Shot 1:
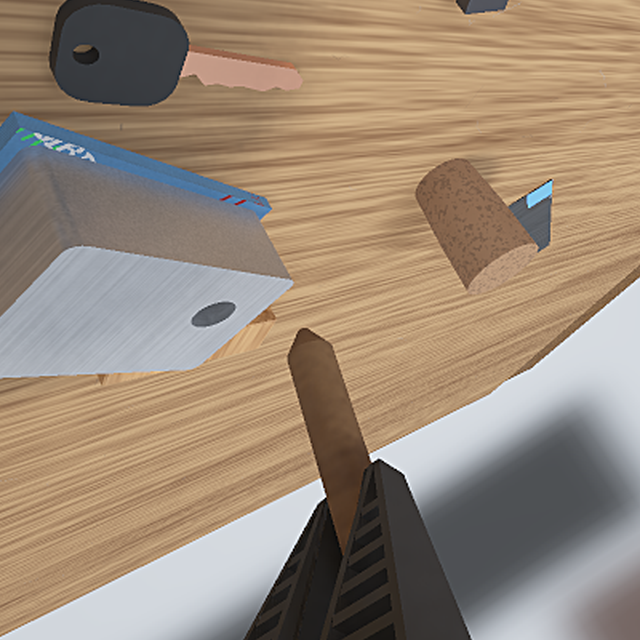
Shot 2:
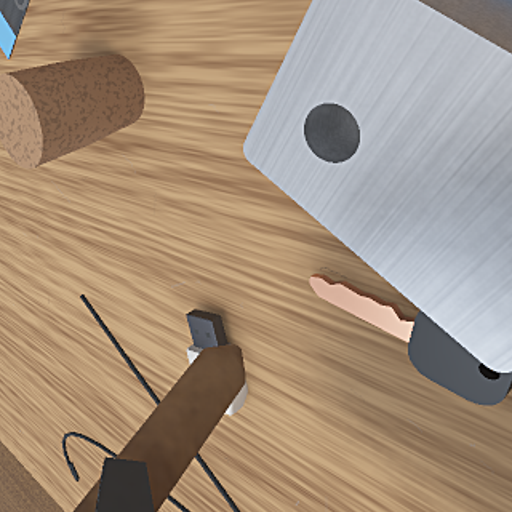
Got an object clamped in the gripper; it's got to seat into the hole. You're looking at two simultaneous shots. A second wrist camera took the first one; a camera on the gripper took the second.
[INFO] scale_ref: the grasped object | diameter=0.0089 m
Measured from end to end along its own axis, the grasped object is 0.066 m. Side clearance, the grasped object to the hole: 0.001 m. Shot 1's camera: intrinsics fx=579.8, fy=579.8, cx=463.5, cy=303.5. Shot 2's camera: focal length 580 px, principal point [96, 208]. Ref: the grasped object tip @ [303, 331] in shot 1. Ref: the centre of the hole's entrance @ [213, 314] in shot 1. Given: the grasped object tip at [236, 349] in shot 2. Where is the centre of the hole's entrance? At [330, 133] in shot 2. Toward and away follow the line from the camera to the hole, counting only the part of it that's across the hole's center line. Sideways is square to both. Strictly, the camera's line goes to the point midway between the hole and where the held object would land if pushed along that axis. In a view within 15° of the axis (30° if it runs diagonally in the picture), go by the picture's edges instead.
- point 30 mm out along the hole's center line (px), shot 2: [215, 188]
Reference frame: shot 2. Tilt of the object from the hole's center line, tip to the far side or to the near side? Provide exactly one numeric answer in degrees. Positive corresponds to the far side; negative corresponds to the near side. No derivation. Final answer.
7
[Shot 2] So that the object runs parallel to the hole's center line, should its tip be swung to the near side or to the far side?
near side
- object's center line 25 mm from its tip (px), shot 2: [159, 452]
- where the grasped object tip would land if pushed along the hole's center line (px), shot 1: [249, 230]
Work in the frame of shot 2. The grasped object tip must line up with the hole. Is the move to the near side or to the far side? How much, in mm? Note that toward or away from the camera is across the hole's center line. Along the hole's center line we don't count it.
near side, 22.9 mm
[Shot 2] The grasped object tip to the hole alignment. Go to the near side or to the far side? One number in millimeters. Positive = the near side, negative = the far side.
22.9
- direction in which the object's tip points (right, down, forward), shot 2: [0.61, -0.46, 0.64]
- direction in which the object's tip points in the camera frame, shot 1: [-0.38, -0.79, 0.48]
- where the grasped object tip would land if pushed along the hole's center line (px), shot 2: [320, 289]
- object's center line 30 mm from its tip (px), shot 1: [346, 471]
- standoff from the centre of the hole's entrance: 25.7 mm
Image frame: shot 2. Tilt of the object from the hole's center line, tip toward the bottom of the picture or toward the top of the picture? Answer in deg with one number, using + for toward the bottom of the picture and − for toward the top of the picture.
-12
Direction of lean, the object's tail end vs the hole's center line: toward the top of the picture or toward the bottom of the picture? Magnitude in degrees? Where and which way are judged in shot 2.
down, 12 degrees
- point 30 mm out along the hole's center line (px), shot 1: [265, 419]
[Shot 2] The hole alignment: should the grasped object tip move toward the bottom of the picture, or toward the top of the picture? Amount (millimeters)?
up, 23.7 mm
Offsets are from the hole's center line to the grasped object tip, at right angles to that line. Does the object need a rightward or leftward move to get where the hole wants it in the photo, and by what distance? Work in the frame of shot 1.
Leftward, 15.0 mm
